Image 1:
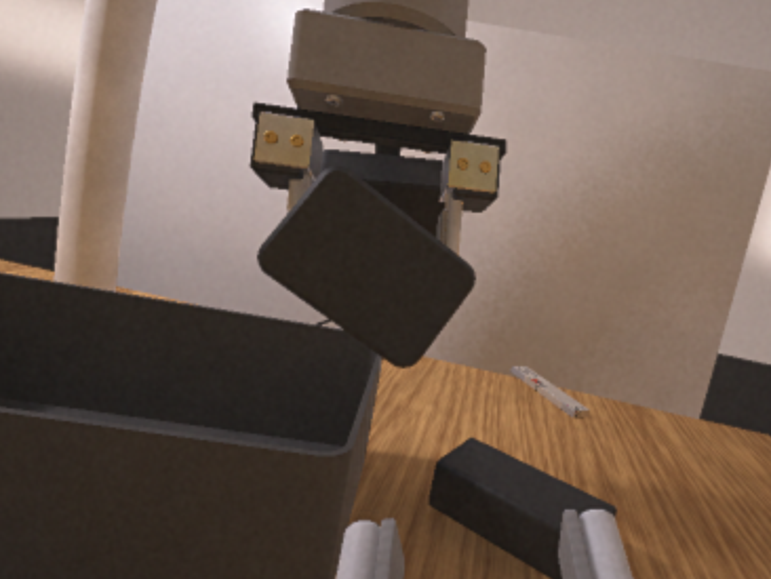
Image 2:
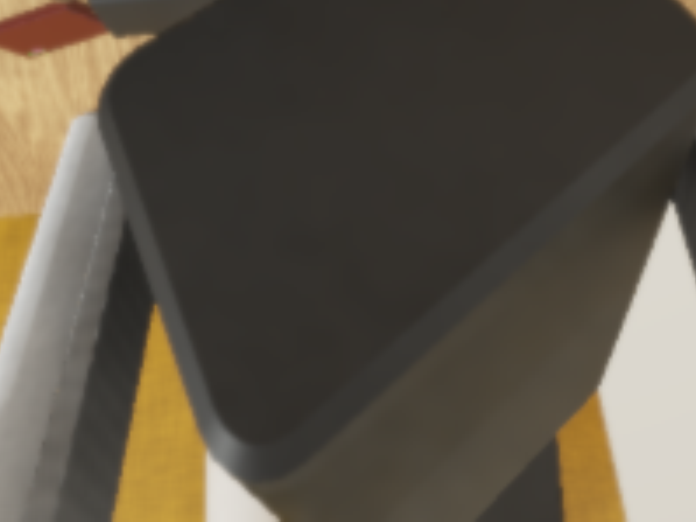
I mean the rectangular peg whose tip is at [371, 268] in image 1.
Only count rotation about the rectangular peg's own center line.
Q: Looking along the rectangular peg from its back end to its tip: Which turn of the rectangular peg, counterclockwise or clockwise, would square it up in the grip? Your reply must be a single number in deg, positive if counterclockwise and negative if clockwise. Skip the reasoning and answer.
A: -32.0
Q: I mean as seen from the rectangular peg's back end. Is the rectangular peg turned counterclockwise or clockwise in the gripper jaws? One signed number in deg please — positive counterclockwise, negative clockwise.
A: +32.0
